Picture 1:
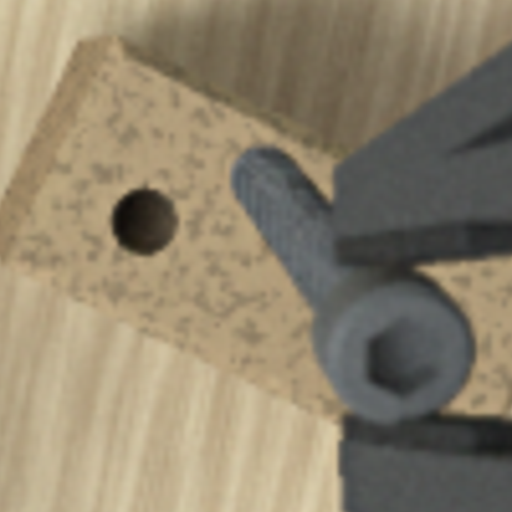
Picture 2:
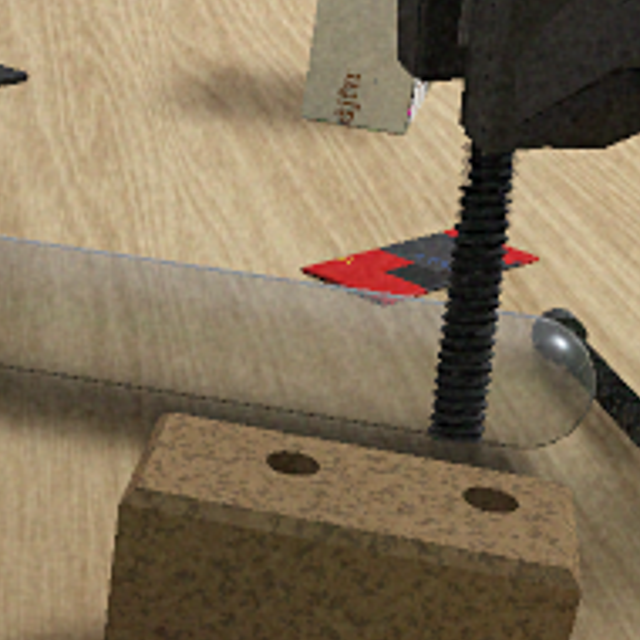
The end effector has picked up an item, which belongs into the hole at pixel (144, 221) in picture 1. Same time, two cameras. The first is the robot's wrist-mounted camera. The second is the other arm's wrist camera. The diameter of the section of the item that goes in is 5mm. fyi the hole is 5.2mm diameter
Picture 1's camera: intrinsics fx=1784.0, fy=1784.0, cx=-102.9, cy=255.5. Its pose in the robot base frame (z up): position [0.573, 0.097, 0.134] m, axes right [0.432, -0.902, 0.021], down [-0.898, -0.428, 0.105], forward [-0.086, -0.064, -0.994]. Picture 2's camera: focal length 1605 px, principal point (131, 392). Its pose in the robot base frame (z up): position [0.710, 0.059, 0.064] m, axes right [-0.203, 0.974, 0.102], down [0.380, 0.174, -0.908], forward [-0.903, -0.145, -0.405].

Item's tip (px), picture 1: (262, 176)
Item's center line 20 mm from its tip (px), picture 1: (325, 257)
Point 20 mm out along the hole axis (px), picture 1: (193, 248)
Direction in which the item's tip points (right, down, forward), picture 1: [0.00, -0.29, 0.96]
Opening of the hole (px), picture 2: (490, 499)
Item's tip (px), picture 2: (455, 438)
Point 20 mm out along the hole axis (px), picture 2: (533, 299)
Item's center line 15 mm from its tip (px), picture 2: (476, 269)
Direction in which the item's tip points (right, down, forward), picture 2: [-0.08, 0.97, 0.23]
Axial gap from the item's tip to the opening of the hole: 8.4 mm
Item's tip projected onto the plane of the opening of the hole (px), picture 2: (438, 522)
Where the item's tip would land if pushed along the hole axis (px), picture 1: (237, 169)
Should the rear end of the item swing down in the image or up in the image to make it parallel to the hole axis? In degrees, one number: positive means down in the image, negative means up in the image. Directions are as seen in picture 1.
-11
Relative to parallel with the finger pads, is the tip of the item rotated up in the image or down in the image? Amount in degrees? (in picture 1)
20° up
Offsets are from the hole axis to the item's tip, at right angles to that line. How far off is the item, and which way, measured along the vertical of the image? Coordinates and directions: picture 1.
4.0 mm toward the top
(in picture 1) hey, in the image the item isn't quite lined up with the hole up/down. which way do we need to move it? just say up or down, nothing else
down
